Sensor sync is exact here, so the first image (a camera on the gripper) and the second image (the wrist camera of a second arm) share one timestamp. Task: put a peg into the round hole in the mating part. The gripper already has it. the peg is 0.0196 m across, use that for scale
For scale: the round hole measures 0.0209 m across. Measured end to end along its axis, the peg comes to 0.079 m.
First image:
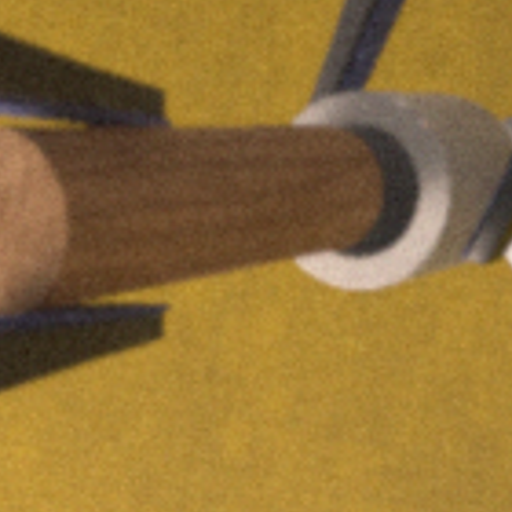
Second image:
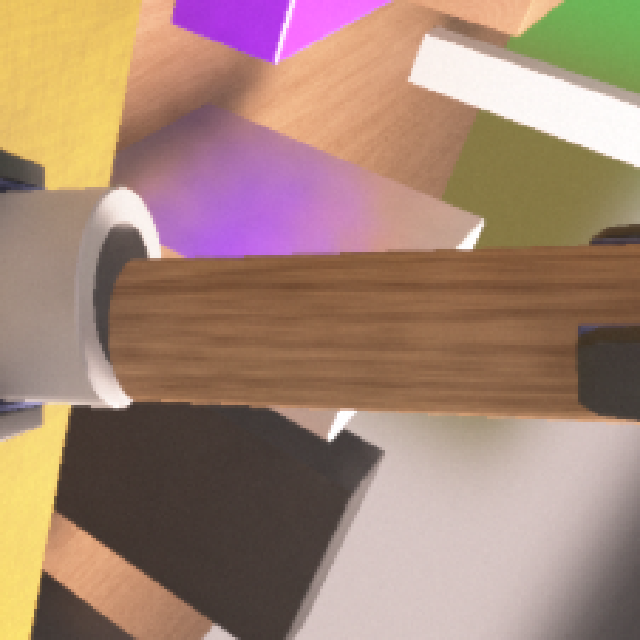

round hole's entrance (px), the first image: (355, 191)
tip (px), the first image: (323, 188)
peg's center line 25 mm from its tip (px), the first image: (244, 196)
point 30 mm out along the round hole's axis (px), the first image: (259, 202)
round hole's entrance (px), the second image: (126, 296)
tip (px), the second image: (138, 329)
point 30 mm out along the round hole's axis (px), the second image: (351, 298)
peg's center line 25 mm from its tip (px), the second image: (321, 331)
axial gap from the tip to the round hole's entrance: 1.1 mm
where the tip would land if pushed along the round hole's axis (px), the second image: (131, 329)
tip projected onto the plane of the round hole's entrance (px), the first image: (326, 188)
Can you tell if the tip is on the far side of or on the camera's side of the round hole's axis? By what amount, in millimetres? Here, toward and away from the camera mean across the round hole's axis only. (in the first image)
4.8 mm to the far side
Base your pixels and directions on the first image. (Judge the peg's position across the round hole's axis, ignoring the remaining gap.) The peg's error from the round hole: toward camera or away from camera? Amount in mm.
Away from camera, 4.8 mm.
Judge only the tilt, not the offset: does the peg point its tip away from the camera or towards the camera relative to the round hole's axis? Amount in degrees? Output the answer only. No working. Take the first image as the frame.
1° away
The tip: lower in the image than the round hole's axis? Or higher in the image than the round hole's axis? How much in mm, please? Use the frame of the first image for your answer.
0.9 mm higher
